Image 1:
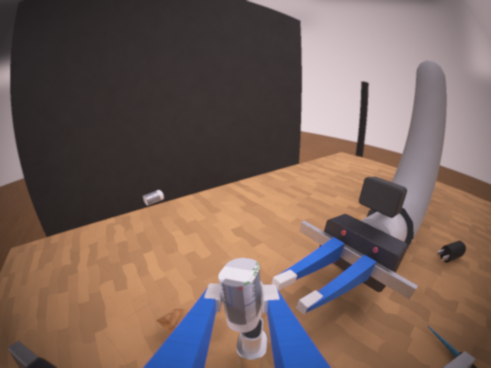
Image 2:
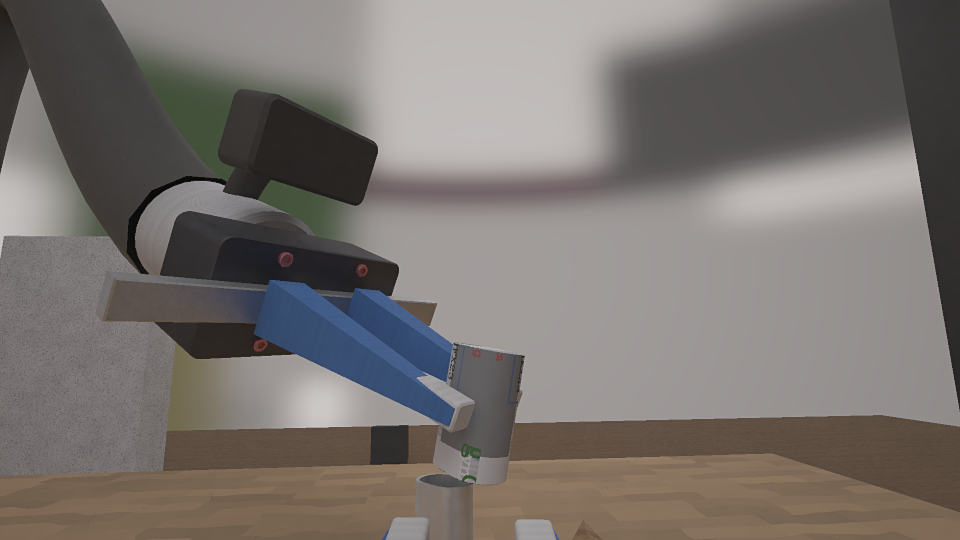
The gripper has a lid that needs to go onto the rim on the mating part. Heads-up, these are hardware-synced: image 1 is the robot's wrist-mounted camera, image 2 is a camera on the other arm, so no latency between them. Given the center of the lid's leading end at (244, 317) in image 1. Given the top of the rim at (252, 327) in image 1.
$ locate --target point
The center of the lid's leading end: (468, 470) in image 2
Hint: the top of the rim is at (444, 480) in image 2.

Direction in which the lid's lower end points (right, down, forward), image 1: [0.07, 0.97, 0.22]
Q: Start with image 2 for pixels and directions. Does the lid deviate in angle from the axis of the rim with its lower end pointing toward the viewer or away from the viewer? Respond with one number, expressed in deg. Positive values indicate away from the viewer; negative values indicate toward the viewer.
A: 3.1
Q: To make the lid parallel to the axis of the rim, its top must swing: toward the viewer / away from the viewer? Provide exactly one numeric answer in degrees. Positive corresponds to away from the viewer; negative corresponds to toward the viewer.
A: 3.1
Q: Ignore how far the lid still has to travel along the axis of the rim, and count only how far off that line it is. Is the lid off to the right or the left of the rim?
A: It's off to the right.
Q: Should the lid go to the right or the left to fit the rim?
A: It should go to the left.
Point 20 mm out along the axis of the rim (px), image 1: (252, 308)
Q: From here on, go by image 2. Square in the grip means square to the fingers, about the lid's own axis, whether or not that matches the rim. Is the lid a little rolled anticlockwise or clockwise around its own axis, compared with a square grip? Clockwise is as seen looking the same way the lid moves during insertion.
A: Clockwise
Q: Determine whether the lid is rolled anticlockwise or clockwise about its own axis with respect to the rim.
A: Clockwise
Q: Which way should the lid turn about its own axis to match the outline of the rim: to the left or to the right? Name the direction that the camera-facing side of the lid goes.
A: Right
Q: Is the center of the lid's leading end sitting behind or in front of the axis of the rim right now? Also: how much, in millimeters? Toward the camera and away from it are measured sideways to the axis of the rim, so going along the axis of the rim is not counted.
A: Behind, 0.4 mm
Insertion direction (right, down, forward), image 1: [0.02, 0.92, 0.39]
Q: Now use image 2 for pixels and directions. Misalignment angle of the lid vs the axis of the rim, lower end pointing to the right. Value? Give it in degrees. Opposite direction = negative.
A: -9.7
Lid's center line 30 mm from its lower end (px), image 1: (240, 276)
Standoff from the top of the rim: 2.2 mm
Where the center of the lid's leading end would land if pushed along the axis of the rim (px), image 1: (244, 319)
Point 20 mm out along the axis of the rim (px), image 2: (444, 403)
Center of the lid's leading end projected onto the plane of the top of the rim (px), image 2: (468, 479)
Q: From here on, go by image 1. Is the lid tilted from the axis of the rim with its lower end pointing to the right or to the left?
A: Right
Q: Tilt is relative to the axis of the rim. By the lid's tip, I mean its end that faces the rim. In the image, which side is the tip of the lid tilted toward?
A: Right
